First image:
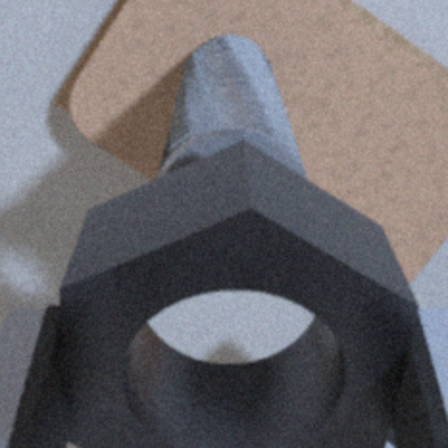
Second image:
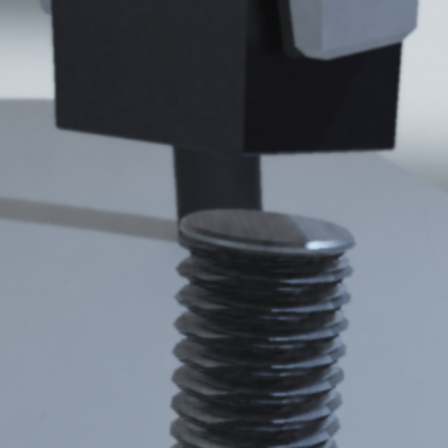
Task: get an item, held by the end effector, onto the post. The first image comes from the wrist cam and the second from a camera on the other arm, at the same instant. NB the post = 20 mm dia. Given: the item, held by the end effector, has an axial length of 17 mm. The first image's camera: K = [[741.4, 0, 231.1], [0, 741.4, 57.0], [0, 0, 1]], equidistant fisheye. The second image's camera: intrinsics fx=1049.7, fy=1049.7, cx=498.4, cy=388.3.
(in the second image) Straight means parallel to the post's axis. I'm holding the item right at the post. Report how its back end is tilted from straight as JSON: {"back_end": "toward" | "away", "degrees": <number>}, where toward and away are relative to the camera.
{"back_end": "toward", "degrees": 2}
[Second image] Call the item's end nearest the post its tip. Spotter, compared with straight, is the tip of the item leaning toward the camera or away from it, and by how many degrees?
Away from the camera, 2°
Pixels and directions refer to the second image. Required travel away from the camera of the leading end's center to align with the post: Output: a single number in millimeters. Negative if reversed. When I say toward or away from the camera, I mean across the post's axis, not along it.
3.9
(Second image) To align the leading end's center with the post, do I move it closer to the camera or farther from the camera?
Farther
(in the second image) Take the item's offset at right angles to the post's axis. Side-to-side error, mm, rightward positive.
-5.1 mm
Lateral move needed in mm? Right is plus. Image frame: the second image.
5.1 mm
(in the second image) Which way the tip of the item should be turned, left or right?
It should be turned to the left.
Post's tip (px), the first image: (231, 204)
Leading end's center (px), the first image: (230, 291)
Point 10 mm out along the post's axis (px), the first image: (232, 237)
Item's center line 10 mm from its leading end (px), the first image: (232, 341)
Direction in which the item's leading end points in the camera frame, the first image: [-0.02, -0.23, 0.97]
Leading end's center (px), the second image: (226, 127)
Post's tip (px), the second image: (268, 225)
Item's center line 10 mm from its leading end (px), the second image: (228, 27)
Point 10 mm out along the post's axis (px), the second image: (274, 134)
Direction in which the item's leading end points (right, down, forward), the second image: [-0.11, 0.93, 0.35]
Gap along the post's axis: 10.6 mm
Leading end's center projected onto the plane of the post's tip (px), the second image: (221, 227)
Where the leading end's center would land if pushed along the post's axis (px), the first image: (229, 251)
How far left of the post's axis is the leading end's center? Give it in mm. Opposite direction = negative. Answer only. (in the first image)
0.4
